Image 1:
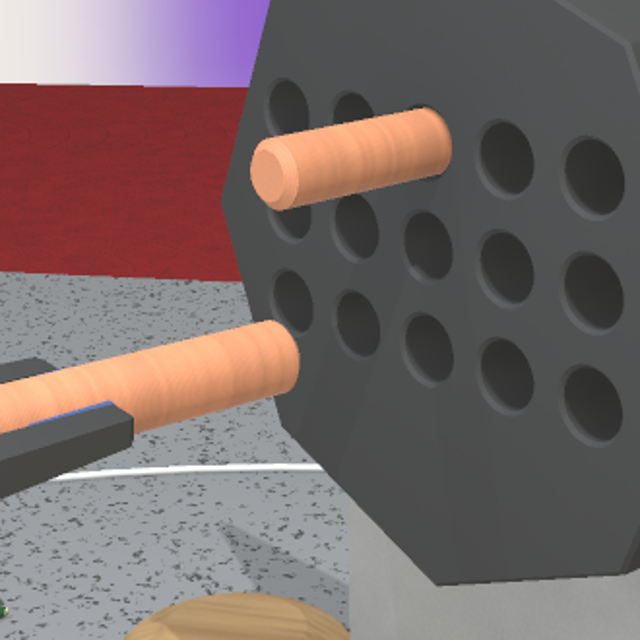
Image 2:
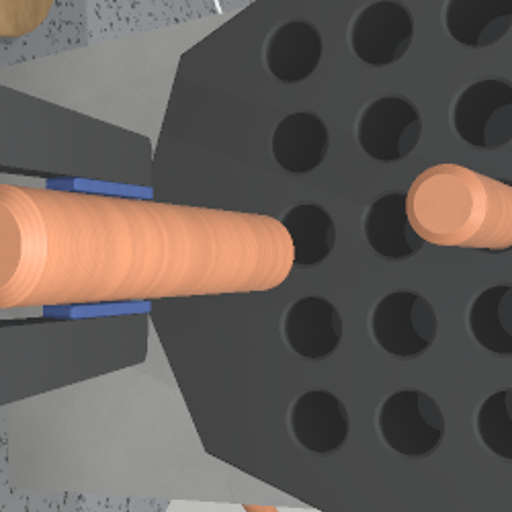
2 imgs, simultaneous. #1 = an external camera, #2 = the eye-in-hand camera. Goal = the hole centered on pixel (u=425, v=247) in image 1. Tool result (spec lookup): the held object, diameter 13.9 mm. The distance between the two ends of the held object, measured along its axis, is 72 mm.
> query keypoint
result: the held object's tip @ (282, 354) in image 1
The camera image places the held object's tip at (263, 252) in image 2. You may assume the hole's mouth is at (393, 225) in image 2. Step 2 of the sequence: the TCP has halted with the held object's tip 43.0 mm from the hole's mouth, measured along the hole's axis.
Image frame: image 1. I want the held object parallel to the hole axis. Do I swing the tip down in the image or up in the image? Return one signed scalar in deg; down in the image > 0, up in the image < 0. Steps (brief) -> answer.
Tip at (282, 354)
50 mm back along its center line: (57, 412)
If it were straight, that would be at (57, 421)
The difference has a component of 8.6 px up in the image
At about 5.93 px/mm, that's 8.6 / 5.93 = 1.5 mm
Its back end leans asin(1.5 / 50) = 2° that way, so its tip points down in the image
Answer: -2
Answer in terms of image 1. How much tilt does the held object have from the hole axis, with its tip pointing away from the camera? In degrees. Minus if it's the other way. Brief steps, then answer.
Tip at (282, 354)
50 mm back along its center line: (57, 412)
If it were straight, that would be at (57, 421)
The difference has a component of 2.0 px closer to the camera
At about 2.88 px/mm, that's 2.0 / 2.88 = 0.7 mm
Its back end leans asin(0.7 / 50) = 1° that way, so its tip points farther from the camera
Answer: +1
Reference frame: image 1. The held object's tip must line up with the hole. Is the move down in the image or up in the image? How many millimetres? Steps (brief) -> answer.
Tip at (282, 354), hole at (425, 247)
Gap along the axis ≈ 43.0 mm
Pushed straight in, it lands at (445, 306)
Its miss has a component of 62.6 px down in the image
Scale that way ≈ 4.93 px/mm
Offset = 62.6 / 4.93 = 12.7 mm
Answer: 12.7 mm up
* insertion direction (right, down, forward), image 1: [0.77, -0.13, 0.62]
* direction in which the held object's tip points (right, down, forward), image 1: [0.77, -0.09, 0.63]
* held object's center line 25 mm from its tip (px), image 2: (197, 251)
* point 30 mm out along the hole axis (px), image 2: (344, 219)
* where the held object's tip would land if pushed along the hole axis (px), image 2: (347, 254)
